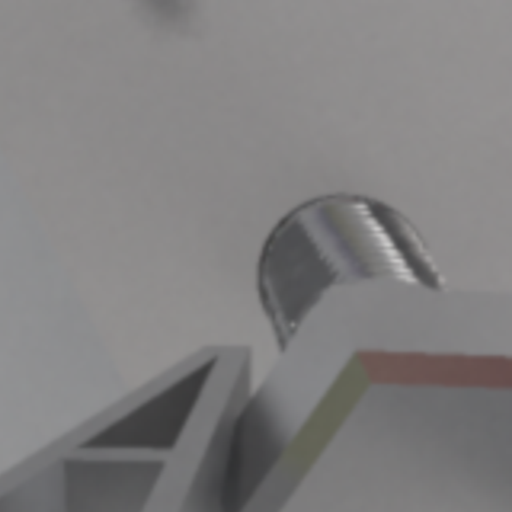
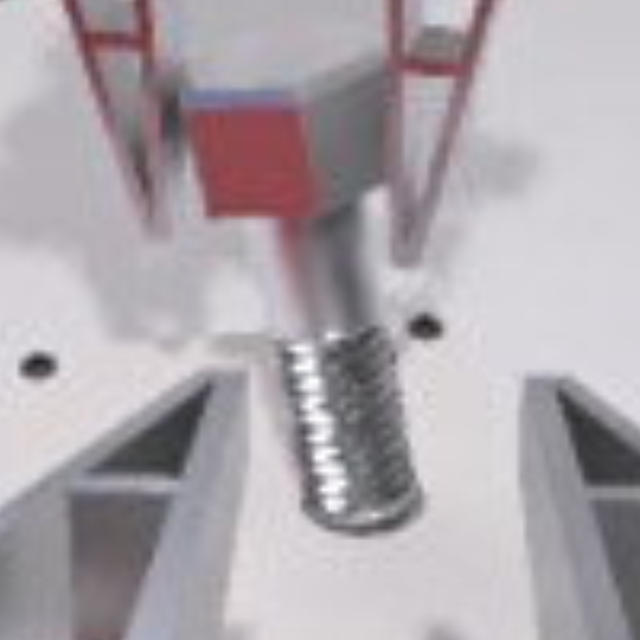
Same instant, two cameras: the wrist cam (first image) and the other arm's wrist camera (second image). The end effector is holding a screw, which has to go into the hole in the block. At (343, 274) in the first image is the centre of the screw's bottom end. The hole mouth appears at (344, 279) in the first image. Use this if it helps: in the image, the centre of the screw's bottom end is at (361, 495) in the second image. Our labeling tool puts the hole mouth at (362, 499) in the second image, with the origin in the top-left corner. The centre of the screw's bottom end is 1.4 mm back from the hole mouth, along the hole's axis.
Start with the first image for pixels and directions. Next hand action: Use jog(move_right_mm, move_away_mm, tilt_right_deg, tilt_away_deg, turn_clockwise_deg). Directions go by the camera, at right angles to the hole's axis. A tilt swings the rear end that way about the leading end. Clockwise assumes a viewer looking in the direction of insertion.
jog(0.2, 0.9, -10, 2, 0)

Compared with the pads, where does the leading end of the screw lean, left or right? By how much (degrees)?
left, 10°

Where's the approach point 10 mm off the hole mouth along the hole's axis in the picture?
(338, 310)

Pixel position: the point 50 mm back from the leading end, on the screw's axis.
(425, 475)

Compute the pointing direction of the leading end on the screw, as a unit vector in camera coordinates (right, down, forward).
[-0.16, -0.29, 0.94]

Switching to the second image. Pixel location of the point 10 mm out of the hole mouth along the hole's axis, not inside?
(362, 436)

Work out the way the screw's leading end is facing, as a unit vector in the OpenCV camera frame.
[0.16, 0.88, 0.44]

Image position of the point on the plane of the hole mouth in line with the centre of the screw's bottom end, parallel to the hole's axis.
(361, 503)

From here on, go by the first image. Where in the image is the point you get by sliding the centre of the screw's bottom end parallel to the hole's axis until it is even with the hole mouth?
(344, 270)
